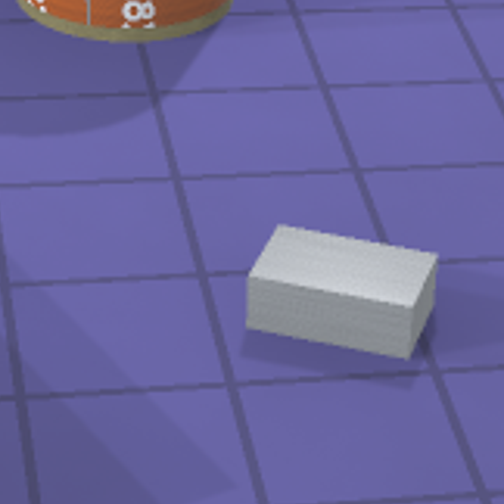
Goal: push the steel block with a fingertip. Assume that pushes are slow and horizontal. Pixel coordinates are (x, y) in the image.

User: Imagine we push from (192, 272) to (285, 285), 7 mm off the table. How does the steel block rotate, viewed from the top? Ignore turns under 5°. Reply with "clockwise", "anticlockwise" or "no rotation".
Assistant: no rotation

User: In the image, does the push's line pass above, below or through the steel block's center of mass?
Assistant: Through it

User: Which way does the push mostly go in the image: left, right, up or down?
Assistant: right
